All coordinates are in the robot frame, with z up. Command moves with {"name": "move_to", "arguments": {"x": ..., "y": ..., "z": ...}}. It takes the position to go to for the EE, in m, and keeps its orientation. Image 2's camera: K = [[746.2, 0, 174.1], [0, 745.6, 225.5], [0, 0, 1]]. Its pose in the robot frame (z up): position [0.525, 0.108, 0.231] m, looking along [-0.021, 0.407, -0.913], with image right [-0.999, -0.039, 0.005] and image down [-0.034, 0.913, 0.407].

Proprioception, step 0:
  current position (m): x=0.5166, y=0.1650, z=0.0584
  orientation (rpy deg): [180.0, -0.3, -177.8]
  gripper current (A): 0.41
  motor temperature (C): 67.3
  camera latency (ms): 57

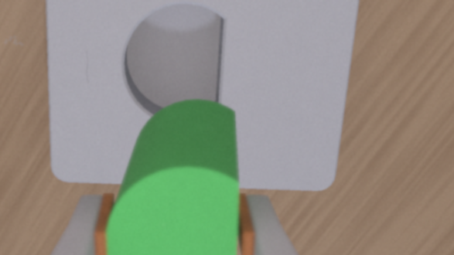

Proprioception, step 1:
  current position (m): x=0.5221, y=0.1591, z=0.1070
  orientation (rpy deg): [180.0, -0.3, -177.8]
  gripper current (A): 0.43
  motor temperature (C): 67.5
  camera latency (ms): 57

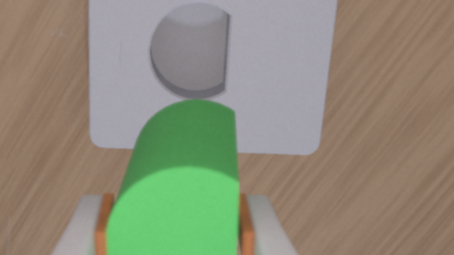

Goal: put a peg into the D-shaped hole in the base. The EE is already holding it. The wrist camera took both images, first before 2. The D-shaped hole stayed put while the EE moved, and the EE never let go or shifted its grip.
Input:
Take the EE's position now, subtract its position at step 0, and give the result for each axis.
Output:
x=0.0055, y=-0.0059, z=0.0486
